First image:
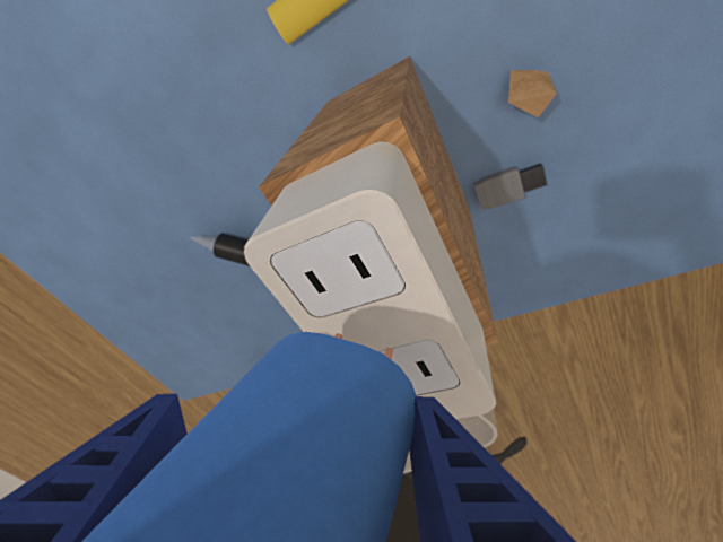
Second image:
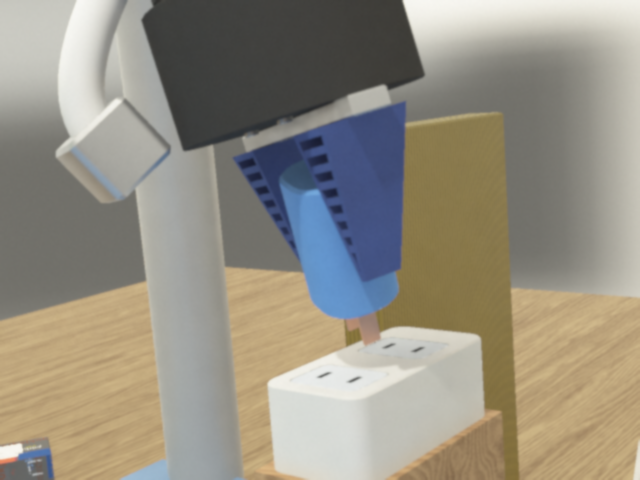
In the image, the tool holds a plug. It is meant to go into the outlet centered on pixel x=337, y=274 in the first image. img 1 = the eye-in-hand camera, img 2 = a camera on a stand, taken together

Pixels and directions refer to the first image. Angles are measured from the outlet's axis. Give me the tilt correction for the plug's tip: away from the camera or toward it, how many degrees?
Toward the camera, 13°
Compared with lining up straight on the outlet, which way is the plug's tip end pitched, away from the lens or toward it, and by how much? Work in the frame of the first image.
Away from the lens, 13°
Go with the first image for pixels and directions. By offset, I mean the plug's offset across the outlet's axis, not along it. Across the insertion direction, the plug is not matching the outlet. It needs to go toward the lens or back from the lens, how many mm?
Toward the lens, 12.8 mm.
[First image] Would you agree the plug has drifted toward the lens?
No
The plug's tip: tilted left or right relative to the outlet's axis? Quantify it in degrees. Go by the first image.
13° right
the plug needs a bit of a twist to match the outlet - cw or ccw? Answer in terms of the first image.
ccw
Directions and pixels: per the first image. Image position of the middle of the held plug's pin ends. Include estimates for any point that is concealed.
(363, 350)
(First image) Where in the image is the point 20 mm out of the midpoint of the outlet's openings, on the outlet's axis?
(319, 335)
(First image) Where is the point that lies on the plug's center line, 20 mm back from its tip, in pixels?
(332, 406)
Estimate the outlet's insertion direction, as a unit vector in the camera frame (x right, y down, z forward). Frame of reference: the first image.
[0.13, -0.60, 0.79]
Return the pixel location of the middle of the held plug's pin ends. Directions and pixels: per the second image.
(364, 334)
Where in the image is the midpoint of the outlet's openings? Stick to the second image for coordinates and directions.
(339, 377)
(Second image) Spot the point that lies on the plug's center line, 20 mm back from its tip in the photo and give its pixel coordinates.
(352, 285)
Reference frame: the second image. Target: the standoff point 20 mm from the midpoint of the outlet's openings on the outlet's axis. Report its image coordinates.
(334, 319)
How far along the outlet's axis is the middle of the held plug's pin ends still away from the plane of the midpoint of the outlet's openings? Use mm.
10.6 mm
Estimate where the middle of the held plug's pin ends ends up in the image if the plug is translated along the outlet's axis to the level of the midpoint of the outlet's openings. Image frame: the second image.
(366, 364)
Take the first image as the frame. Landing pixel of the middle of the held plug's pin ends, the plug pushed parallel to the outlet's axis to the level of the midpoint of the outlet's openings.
(368, 319)
